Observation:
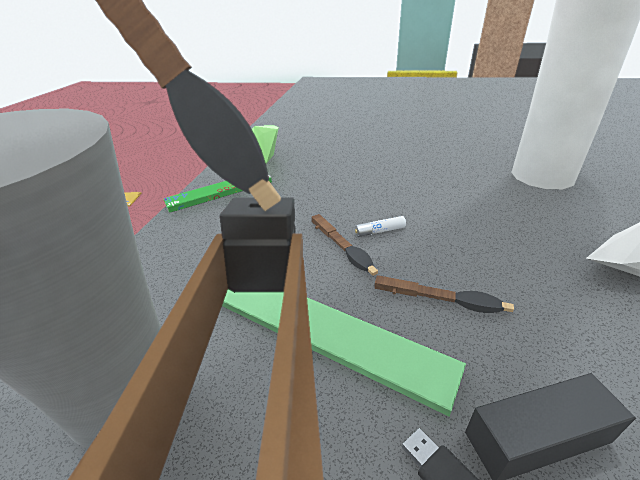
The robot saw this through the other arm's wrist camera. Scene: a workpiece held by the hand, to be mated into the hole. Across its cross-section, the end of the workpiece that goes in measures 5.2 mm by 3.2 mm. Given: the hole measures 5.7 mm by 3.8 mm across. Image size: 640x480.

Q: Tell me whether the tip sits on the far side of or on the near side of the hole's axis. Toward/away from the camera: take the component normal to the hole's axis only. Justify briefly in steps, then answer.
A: Tip at (272,204), hole at (259,205)
Gap along the axis ≈ 1.9 mm
Pushed straight in, it lands at (273,211)
Its miss has a component of 6.6 px to the near side
Scale that way ≈ 1.11 px/mm
Offset = 6.6 / 1.11 = 5.9 mm
So: Near side
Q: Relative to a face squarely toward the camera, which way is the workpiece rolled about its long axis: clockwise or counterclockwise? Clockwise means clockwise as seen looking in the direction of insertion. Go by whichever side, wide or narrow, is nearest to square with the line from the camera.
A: Clockwise
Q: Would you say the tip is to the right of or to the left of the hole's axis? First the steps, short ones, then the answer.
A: Tip at (272,204), hole at (259,205)
Gap along the axis ≈ 1.9 mm
Pushed straight in, it lands at (273,211)
Its miss has a component of 13.5 px right
Scale that way ≈ 3.74 px/mm
Offset = 13.5 / 3.74 = 3.6 mm
So: Right
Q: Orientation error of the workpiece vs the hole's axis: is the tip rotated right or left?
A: Right
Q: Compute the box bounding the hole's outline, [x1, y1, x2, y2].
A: [247, 203, 270, 207]
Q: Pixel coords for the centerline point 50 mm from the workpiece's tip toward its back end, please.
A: (132,18)
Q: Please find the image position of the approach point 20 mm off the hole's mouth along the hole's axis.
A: (254,130)
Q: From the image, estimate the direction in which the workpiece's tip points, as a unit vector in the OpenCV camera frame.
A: [0.56, 0.76, 0.34]
